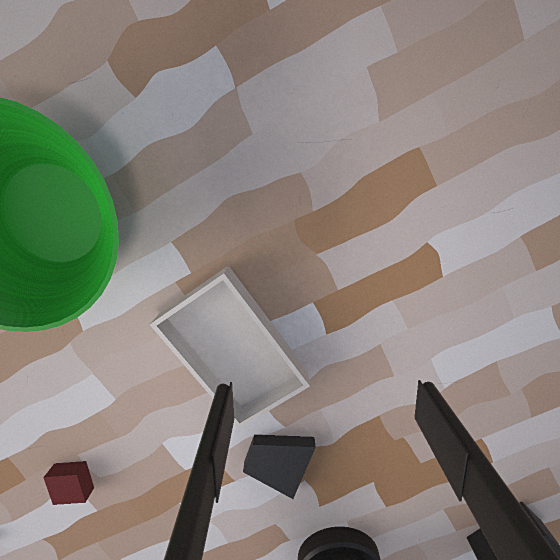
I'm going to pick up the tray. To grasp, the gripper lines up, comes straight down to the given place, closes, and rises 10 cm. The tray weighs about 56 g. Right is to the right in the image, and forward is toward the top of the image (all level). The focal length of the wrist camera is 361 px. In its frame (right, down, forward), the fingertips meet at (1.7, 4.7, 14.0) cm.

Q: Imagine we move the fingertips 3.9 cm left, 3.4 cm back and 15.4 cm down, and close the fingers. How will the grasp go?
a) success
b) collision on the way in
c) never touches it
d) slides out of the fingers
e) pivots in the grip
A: a

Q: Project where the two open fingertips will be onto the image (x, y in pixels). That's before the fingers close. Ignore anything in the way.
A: (212, 323) and (298, 322)

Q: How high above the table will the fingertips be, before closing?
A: 2.2 cm
